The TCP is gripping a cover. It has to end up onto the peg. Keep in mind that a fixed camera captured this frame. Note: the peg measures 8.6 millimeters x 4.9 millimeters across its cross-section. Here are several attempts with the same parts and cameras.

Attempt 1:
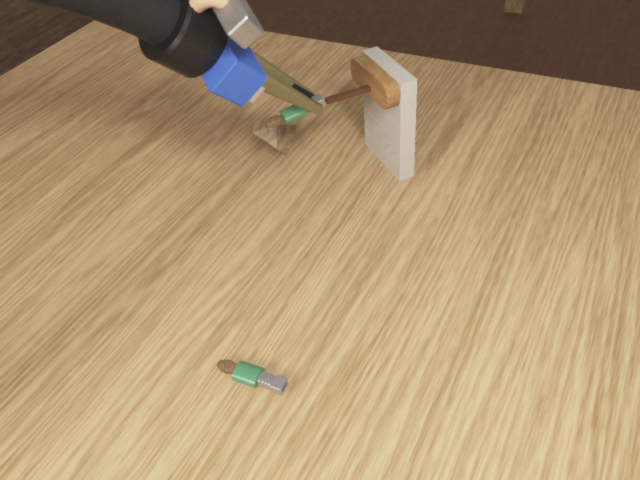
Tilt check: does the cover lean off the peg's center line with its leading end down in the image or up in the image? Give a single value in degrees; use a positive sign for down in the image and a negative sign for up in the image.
-7

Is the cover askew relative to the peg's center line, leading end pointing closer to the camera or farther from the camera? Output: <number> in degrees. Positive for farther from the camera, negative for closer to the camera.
-4

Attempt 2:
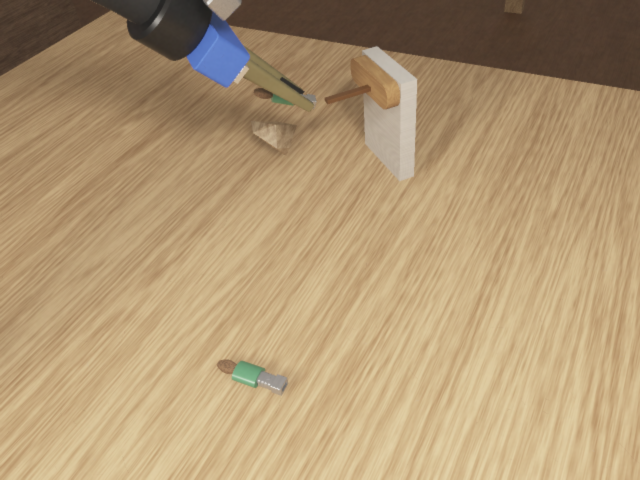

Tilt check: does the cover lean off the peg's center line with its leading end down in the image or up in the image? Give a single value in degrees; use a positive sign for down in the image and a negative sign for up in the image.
25

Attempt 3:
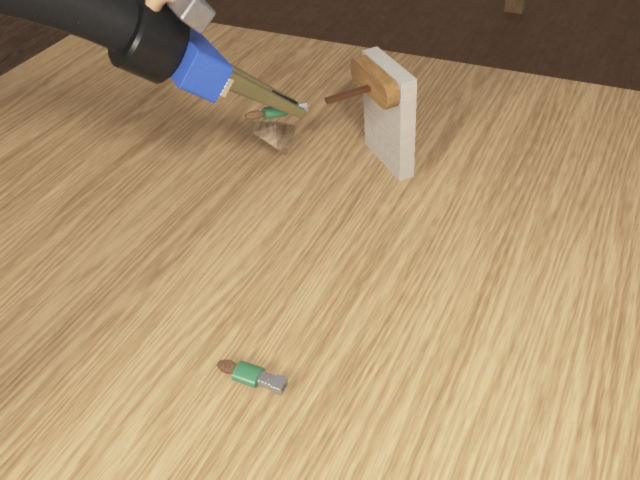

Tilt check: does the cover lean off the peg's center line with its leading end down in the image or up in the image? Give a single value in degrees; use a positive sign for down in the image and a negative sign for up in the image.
8

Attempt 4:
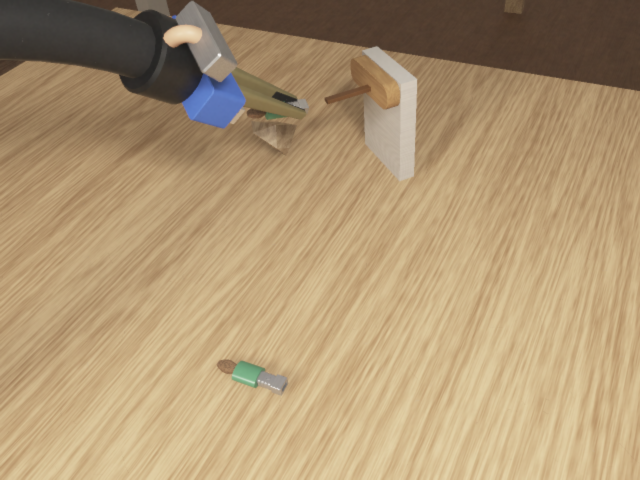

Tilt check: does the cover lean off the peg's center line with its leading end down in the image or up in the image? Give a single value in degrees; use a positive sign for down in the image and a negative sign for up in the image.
9

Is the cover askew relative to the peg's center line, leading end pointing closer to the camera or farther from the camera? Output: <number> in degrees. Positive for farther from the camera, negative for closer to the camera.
5

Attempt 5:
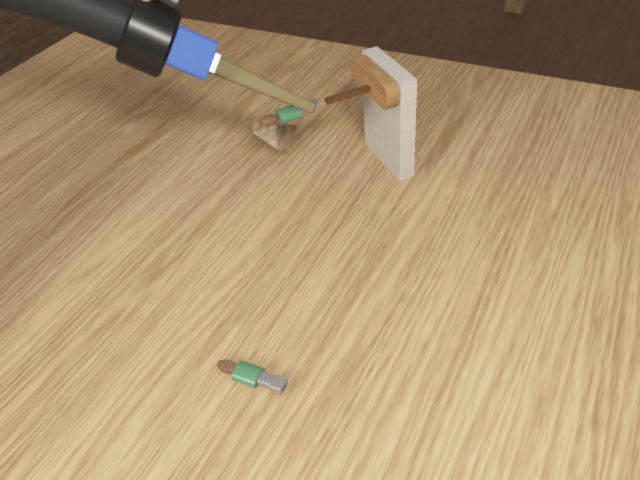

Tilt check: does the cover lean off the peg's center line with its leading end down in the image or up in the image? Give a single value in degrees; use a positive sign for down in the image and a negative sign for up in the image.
0

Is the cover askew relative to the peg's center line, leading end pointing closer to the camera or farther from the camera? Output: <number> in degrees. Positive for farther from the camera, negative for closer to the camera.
0

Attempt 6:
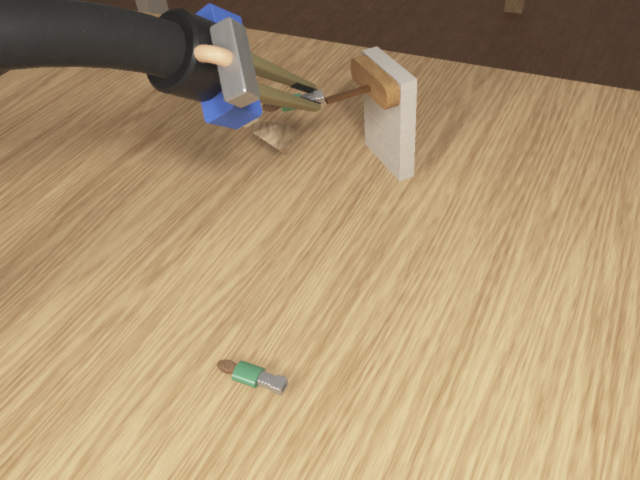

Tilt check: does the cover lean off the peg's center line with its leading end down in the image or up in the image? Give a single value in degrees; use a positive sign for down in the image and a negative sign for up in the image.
6

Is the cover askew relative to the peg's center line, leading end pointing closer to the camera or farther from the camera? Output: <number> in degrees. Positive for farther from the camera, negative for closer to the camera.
-8

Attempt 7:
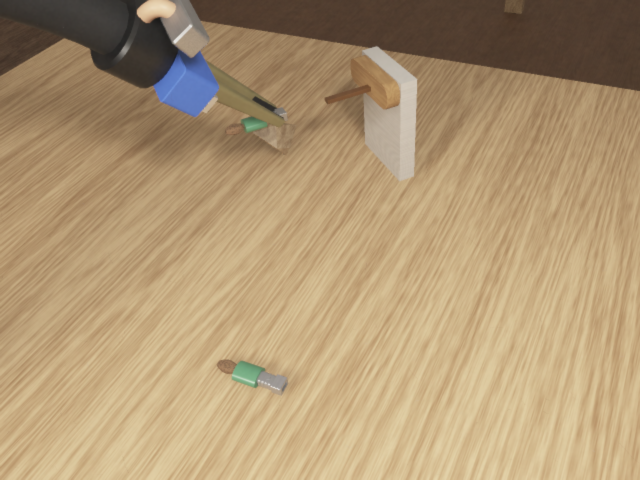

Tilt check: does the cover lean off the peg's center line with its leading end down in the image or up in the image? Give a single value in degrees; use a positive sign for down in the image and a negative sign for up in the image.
0

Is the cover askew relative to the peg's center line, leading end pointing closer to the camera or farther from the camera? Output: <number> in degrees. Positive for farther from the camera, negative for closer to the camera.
0
